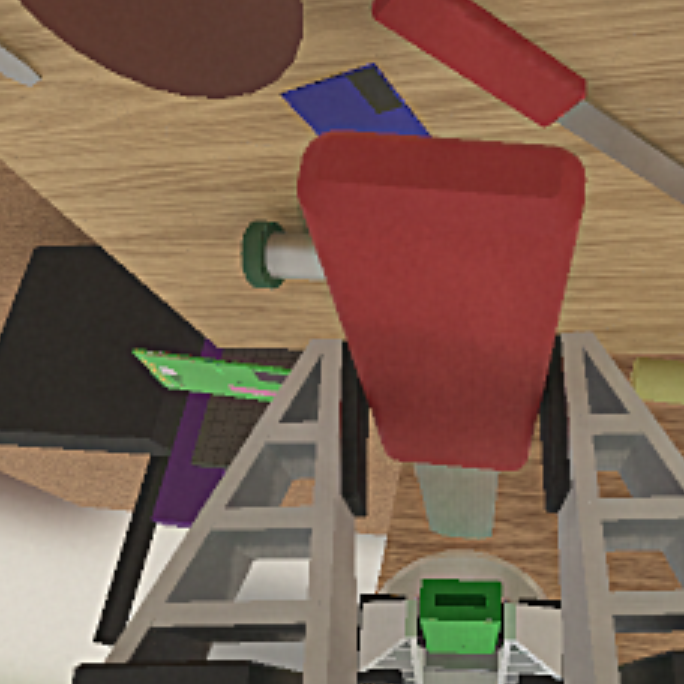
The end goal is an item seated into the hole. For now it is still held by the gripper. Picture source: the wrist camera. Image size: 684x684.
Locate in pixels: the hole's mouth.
[460, 600]

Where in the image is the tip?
[461, 535]

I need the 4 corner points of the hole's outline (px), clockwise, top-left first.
[434, 593], [487, 594], [487, 607], [434, 605]

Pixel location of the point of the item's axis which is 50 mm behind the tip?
[458, 481]

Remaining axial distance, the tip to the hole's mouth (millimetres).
Can't tell exactly from nearly end-on: roughly 35 to 62 mm. A side view would settle it.

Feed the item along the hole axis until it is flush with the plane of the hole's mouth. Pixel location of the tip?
[461, 585]

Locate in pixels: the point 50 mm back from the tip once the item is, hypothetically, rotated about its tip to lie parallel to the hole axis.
[462, 458]

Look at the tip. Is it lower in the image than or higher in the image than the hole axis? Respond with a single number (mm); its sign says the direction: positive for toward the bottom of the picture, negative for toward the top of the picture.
-4

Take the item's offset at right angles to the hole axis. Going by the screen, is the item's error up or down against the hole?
The error is up on the screen.

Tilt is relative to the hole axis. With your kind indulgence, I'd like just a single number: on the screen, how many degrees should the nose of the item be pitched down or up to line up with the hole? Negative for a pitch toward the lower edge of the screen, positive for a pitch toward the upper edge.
-5°

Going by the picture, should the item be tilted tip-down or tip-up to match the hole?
tip-down

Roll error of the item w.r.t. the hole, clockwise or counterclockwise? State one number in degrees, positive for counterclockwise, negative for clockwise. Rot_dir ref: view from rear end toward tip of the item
-4
